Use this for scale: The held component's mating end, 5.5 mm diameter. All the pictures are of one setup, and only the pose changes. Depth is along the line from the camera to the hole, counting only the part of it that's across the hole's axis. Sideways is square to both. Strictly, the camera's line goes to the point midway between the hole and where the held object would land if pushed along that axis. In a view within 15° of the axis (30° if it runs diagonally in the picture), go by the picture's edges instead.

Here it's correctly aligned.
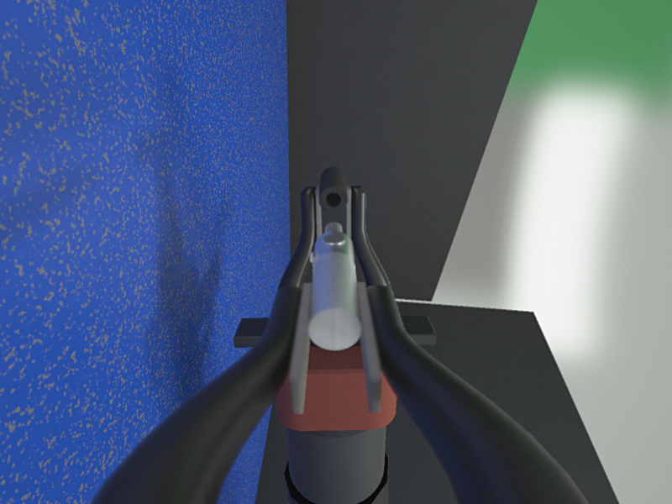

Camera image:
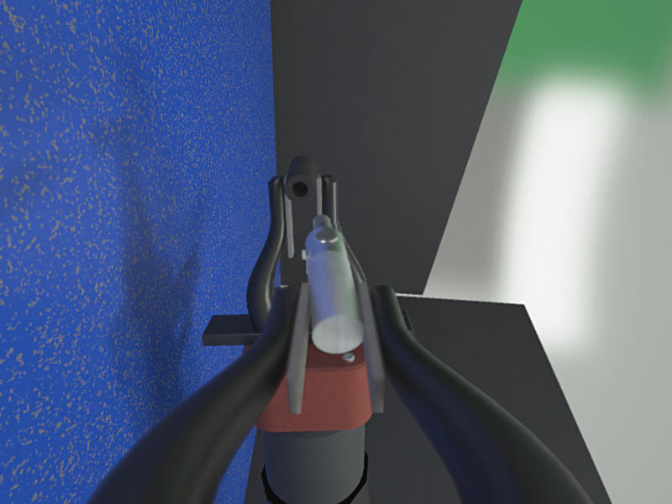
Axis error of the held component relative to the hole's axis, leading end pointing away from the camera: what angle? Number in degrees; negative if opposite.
-3
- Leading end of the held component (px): (321, 222)
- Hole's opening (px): (299, 189)
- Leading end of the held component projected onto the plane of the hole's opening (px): (321, 197)

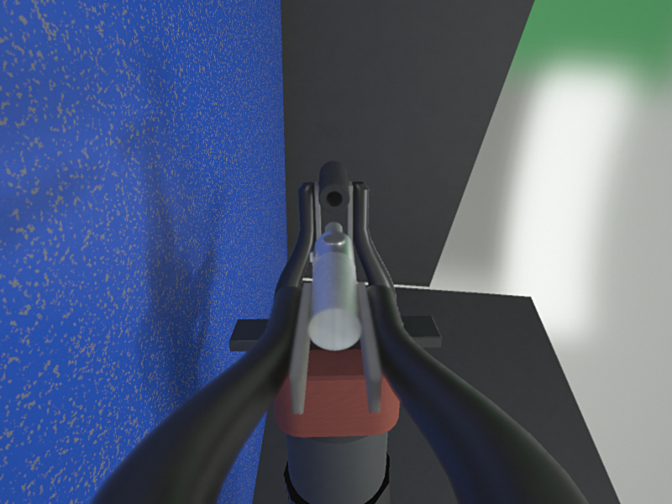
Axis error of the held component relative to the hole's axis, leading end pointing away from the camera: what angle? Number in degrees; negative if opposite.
3
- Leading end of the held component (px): (333, 229)
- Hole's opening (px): (334, 199)
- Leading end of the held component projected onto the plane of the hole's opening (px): (333, 208)

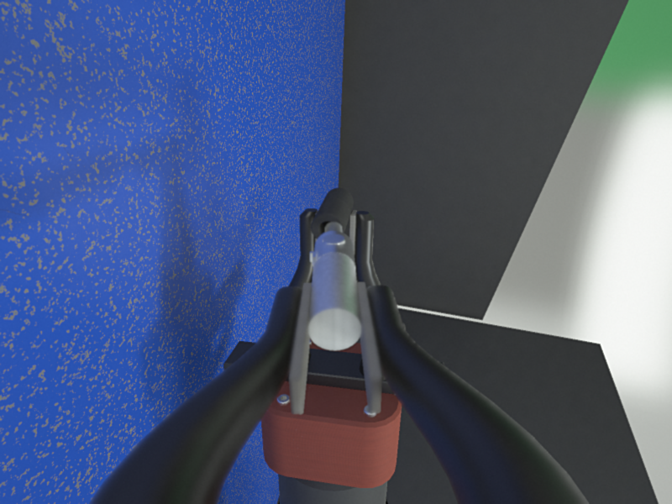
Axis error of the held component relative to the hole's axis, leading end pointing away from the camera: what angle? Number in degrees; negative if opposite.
3
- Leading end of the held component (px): (333, 229)
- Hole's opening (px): (327, 229)
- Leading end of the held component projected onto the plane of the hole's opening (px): (335, 225)

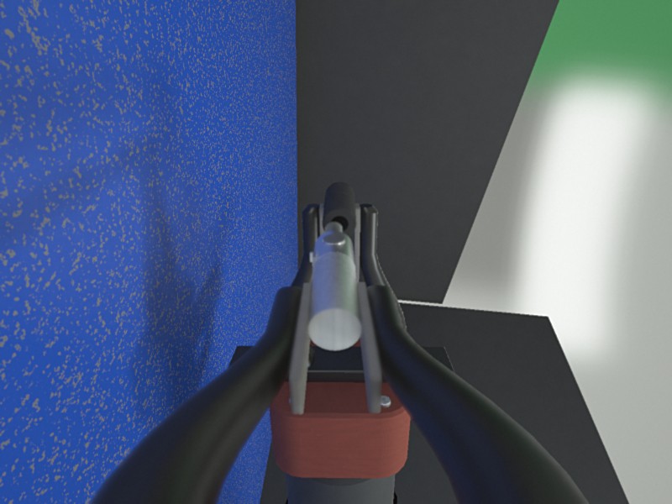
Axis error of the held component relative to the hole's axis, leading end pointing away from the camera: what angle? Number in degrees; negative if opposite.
1
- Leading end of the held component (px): (333, 229)
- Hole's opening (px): (339, 224)
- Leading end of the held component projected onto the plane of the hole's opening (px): (333, 225)
